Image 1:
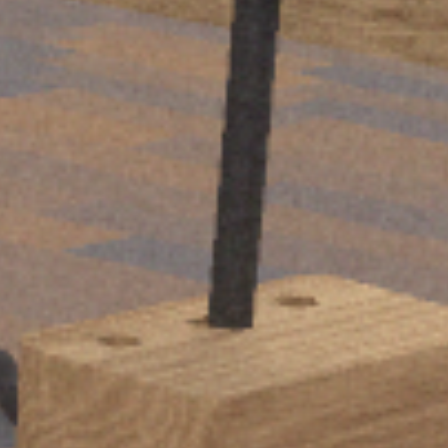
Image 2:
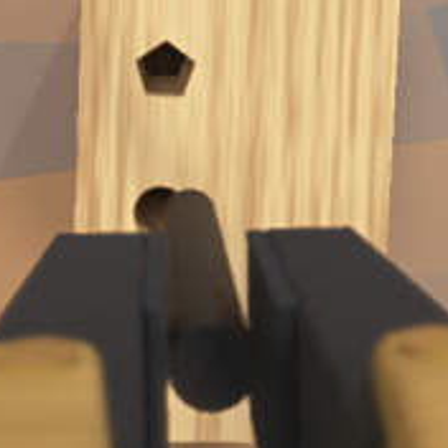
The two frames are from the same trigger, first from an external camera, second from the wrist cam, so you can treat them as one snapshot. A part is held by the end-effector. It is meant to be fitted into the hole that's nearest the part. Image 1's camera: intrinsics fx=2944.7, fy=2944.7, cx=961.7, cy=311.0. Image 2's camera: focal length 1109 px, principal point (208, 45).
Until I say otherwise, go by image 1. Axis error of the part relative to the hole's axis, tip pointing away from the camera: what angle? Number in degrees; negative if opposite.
-2

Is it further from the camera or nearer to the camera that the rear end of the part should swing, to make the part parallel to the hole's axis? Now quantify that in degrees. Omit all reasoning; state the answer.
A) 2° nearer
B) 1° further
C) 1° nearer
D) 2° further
A

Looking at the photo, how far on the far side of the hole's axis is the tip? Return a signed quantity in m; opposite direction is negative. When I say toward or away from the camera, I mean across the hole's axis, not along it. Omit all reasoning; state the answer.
-0.003

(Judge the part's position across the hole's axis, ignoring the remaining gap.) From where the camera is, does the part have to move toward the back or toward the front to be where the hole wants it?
back

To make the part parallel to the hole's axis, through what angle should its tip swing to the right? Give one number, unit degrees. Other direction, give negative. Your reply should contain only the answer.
2

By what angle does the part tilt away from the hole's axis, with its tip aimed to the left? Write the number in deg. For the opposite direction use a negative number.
2
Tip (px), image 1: (230, 324)
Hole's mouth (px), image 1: (210, 320)
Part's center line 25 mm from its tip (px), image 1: (242, 178)
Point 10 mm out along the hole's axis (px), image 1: (213, 263)
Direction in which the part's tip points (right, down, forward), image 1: [-0.13, 0.97, 0.19]
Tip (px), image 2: (189, 214)
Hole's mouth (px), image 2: (160, 213)
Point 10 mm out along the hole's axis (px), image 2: (160, 230)
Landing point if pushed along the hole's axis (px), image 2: (189, 213)
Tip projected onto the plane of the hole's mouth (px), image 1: (230, 326)
